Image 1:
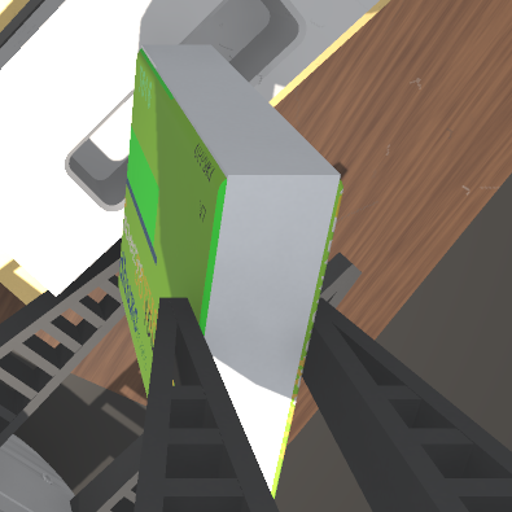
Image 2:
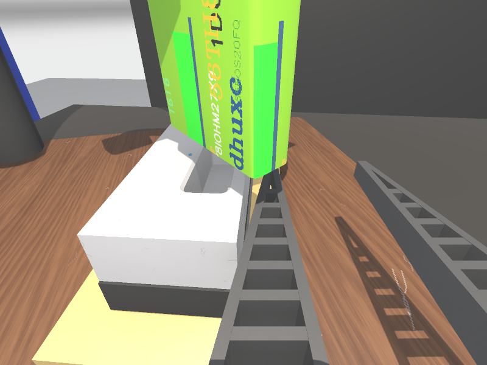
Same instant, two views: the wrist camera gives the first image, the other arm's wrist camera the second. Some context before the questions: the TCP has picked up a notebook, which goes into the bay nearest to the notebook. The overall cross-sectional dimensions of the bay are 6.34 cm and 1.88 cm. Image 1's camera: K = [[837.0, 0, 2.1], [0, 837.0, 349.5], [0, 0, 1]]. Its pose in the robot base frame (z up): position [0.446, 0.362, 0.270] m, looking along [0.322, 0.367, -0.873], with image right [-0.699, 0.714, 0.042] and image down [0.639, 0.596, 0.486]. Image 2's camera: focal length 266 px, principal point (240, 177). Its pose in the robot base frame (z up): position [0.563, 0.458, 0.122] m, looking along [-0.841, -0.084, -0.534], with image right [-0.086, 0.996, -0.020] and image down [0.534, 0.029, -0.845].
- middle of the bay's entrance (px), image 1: (181, 100)
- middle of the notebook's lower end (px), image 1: (162, 178)
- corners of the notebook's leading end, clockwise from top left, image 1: (137, 45), (215, 45), (184, 291), (117, 291)
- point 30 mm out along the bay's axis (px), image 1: (212, 130)
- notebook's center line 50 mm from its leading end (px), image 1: (205, 268)
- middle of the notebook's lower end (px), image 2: (221, 140)
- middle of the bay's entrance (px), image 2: (216, 155)
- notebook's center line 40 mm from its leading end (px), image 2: (213, 37)
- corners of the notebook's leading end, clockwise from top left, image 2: (169, 124), (200, 114), (289, 162), (254, 180)
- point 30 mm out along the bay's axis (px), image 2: (211, 96)
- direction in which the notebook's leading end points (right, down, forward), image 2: [0.03, 0.81, 0.58]
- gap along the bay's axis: 15.3 mm
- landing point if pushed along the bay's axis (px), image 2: (223, 171)
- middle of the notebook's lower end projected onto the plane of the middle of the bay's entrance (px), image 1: (150, 160)
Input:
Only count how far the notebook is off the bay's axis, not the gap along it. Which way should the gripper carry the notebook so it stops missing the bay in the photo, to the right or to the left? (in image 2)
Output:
It should carry it to the left.
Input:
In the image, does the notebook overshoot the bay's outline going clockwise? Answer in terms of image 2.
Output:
No.
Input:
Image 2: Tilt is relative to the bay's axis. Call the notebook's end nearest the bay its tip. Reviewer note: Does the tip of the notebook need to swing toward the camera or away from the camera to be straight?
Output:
The tip needs to swing 3° toward the camera.
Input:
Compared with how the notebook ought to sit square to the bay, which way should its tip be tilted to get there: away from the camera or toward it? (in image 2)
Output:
Toward it
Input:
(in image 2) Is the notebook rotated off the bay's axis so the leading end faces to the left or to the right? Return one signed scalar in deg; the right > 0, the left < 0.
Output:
1
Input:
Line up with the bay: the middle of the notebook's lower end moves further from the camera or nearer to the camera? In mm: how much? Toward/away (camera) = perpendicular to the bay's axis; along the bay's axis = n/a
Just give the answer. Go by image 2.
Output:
further, 16.3 mm
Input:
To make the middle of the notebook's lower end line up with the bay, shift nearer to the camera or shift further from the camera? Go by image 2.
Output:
further
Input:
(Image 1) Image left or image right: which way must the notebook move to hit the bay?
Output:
Image right
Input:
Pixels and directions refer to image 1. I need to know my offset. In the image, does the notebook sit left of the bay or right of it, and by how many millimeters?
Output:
Left of it, 6.5 mm
